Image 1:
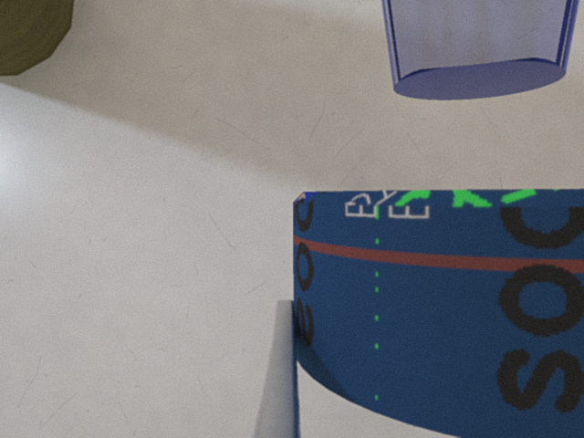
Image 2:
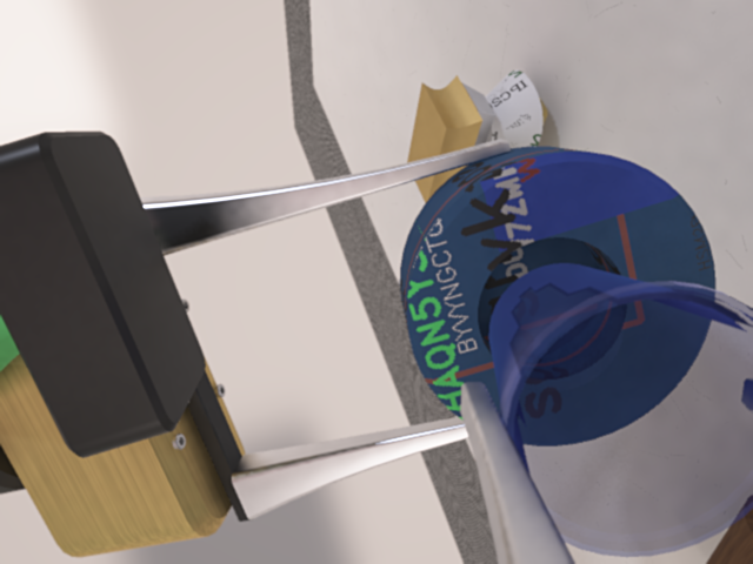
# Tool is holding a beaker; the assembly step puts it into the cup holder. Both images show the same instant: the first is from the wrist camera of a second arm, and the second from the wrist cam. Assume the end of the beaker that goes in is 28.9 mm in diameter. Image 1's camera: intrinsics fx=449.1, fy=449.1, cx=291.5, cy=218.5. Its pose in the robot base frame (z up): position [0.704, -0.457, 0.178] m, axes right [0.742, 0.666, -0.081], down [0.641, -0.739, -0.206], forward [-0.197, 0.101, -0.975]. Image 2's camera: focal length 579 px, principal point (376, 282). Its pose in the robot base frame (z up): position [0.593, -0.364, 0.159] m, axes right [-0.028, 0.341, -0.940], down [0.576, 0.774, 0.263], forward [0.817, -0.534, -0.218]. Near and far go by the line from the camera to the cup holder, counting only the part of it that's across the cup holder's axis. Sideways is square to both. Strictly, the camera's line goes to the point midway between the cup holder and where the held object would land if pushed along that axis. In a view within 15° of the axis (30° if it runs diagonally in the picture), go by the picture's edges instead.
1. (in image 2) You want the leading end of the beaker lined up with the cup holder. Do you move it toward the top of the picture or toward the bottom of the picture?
Down

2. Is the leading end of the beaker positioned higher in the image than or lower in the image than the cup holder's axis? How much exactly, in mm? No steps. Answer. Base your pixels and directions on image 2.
2.3 mm higher

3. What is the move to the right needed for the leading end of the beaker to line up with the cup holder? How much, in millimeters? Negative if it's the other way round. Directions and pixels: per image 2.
5.2

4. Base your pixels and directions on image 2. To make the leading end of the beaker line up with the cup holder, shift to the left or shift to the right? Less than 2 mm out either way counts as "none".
Right

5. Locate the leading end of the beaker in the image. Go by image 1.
(473, 84)

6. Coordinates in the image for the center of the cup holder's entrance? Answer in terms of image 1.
(482, 190)

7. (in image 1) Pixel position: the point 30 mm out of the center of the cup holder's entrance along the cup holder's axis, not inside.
(484, 33)

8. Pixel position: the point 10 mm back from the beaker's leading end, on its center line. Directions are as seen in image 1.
(474, 28)

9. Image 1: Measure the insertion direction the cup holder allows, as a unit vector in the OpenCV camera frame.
[0.01, 1.00, 0.06]

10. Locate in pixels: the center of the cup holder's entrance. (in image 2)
(552, 311)

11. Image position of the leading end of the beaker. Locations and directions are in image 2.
(557, 330)

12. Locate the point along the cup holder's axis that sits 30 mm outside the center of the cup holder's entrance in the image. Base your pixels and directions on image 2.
(601, 360)

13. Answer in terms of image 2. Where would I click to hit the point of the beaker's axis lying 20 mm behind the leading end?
(594, 369)

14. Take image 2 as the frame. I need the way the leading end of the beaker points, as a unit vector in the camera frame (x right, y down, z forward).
[-0.02, -0.27, 0.96]

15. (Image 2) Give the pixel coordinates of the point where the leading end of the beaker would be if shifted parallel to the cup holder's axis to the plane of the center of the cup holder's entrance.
(531, 302)

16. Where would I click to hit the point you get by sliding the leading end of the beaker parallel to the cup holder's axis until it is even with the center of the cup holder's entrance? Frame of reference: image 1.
(472, 190)

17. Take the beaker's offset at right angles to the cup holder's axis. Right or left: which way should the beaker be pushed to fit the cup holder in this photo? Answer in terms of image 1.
It should be pushed to the right.
